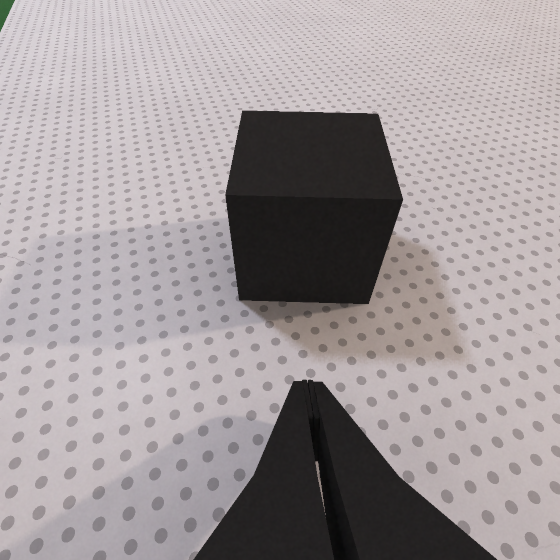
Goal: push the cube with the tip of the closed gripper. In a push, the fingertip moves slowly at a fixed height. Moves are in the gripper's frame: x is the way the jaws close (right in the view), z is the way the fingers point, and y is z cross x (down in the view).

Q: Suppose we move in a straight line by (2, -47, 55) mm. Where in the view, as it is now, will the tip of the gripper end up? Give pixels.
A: (305, 249)

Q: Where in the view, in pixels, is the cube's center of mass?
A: (306, 209)

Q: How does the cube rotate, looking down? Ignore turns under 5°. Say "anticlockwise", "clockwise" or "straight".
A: straight

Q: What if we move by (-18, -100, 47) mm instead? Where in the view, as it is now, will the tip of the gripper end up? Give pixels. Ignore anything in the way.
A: (263, 126)

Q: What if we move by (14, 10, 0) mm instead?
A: (345, 426)
